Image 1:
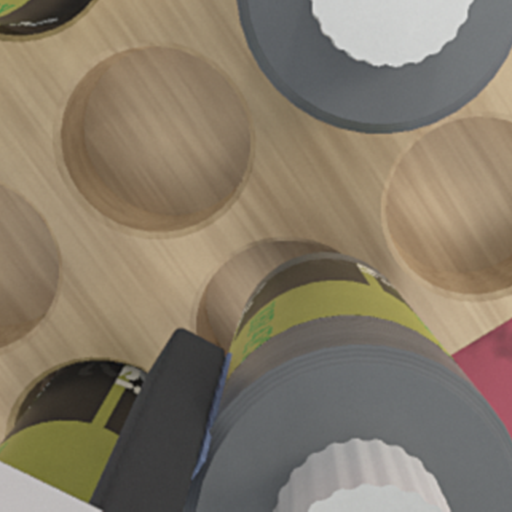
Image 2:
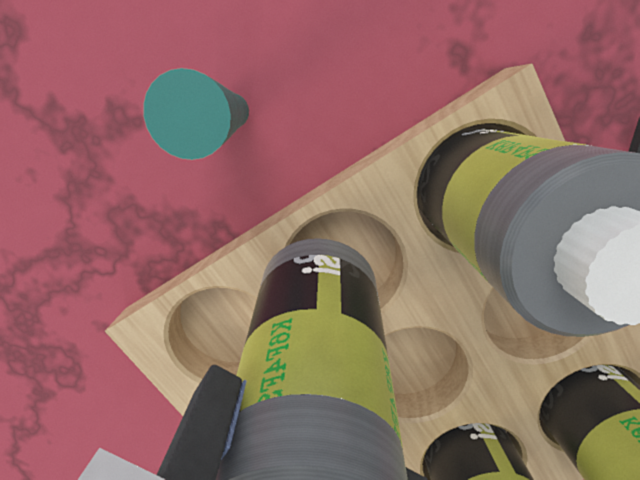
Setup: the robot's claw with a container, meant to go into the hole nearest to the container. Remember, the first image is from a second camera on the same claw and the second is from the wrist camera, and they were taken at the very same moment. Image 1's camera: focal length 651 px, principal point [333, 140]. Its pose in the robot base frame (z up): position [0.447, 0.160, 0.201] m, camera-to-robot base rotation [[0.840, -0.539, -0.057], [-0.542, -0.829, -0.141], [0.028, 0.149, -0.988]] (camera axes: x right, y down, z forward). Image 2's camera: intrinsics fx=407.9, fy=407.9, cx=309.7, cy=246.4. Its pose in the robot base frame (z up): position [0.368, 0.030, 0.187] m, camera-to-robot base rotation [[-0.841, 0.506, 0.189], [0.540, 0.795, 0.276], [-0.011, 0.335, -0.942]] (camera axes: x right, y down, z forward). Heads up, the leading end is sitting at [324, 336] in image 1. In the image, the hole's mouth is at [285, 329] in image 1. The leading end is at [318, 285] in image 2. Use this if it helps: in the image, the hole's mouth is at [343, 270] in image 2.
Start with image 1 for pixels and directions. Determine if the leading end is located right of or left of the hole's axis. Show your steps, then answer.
Leading end at [324, 336], hole at [285, 329]
Gap along the axis ≈ 10.3 mm
Pushed straight in, it lands at [323, 320]
Its miss has a component of 37.4 px right
Scale that way ≈ 3.45 px/mm
Offset = 37.4 / 3.45 = 10.8 mm
Answer: Right
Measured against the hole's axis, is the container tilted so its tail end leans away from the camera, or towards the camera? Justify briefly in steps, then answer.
Leading end at [324, 336]
50 mm back along its center line: [336, 404]
If it were straight, that would be at [327, 449]
The difference has a component of 42.8 px towards the camera
At about 4.66 px/mm, that's 42.8 / 4.66 = 9.2 mm
Its tail end leans asin(9.2 / 50) = 11° that way, so its leading end points away from the camera
Answer: Towards
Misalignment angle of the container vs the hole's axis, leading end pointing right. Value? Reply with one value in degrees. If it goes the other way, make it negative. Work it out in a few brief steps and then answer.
Leading end at [324, 336]
50 mm back along its center line: [336, 404]
If it were straight, that would be at [327, 449]
The difference has a component of 7.5 px right
At about 5.04 px/mm, that's 7.5 / 5.04 = 1.5 mm
Its tail end leans asin(1.5 / 50) = 2° that way, so its leading end points left
Answer: -2
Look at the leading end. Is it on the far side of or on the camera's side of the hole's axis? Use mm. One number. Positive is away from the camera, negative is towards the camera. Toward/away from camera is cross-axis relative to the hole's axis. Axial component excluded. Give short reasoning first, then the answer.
Image 1: leading end at [324, 336], hole at [285, 329]
Image 2: leading end at [318, 285], hole at [343, 270]
Let g be the gap along the axis, d the offset away from image 1's camera, and s the offset to the right in image 1
s ≈ 10.8 mm
In image 1 it looks 1.0 mm out along the axis: 0.42 g + 0.91 d - 0.06 s = 1.0
In image 2 it looks 4.4 mm out along the axis: 0.39 g - 0.9 d - 0.21 s = 4.4
Solving: g = 10.3 mm, d = -2.9 mm
Answer: -2.9
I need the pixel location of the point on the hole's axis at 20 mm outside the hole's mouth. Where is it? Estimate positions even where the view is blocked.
[282, 363]
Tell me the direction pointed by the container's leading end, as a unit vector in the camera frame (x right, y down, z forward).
[-0.06, 0.03, 1.00]
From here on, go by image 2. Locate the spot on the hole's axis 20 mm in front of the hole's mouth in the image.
[347, 290]
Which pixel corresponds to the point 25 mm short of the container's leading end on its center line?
[316, 325]
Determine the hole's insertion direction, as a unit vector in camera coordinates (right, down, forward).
[0.01, -0.33, 0.94]
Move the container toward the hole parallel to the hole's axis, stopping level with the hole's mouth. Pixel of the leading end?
[318, 275]
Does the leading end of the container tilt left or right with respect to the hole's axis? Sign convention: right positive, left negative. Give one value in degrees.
3
